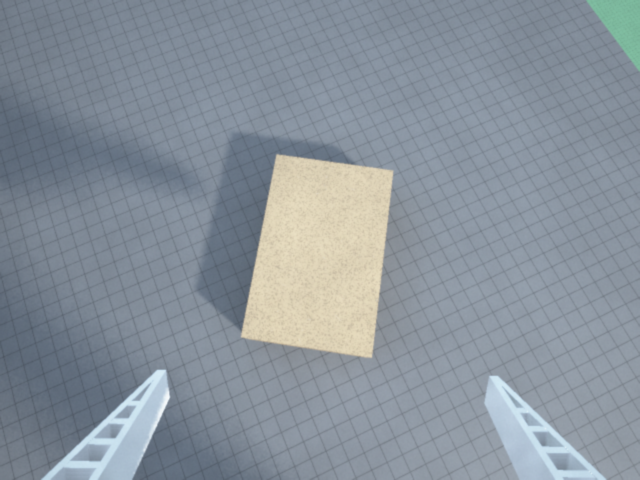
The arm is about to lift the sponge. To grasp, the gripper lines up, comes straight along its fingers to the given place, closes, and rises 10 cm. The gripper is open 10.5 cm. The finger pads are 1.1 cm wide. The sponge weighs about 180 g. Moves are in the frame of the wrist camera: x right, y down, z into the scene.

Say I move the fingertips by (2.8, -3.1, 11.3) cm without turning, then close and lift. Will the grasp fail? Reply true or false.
true

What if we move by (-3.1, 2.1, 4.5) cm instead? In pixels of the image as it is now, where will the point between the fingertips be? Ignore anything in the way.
(253, 399)

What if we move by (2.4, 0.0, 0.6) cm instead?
(395, 380)

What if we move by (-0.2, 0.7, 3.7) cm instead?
(320, 372)

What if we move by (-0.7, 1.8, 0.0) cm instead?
(304, 441)

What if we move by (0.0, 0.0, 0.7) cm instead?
(326, 379)

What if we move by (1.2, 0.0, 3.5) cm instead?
(353, 357)

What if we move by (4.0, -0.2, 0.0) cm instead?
(449, 381)

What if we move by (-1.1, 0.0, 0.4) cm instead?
(293, 383)
